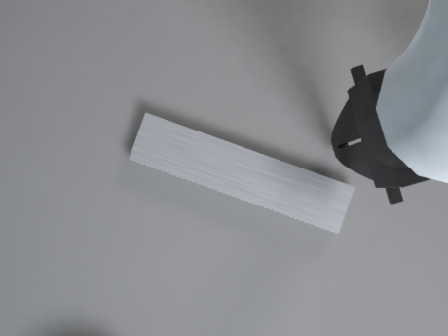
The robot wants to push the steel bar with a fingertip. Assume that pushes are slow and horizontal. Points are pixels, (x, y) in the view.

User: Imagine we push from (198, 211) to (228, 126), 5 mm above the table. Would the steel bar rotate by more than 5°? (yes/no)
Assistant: yes
